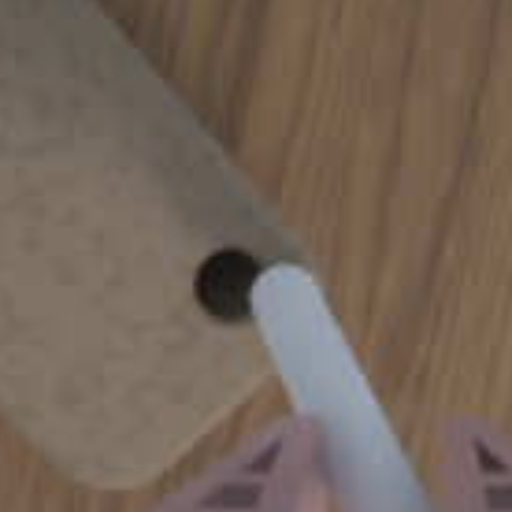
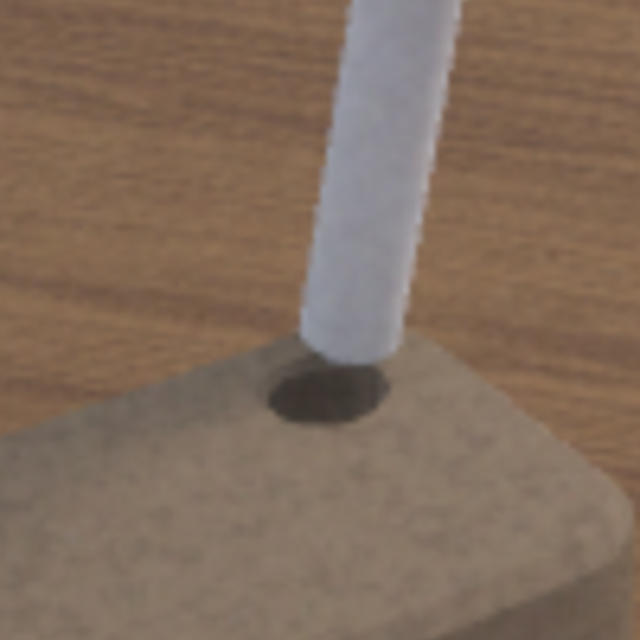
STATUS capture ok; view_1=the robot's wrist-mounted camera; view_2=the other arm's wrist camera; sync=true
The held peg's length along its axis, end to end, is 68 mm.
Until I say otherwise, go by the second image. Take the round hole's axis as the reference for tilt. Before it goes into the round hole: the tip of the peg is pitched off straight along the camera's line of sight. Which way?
Away from the lens

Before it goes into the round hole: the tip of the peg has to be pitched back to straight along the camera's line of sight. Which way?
Toward the lens

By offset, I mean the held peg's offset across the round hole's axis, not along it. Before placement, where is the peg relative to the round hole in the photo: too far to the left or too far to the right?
It's too far to the right.

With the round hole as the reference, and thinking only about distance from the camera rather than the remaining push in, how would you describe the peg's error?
Further from the camera than the target

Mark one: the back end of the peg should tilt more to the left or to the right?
left
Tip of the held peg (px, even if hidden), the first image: (282, 293)
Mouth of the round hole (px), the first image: (230, 285)
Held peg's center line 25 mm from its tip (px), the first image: (320, 375)
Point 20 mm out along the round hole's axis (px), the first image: (262, 320)
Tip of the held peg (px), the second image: (347, 341)
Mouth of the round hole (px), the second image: (322, 389)
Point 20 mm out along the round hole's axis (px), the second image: (311, 189)
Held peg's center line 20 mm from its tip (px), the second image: (380, 152)
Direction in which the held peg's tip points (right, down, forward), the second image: [-0.19, 0.78, 0.59]
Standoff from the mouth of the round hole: 0.9 mm
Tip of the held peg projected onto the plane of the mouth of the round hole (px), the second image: (348, 349)
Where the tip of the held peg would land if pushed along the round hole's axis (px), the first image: (280, 291)

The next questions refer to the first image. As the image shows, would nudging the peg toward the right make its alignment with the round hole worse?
Yes

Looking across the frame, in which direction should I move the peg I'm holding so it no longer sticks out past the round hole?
To the left.
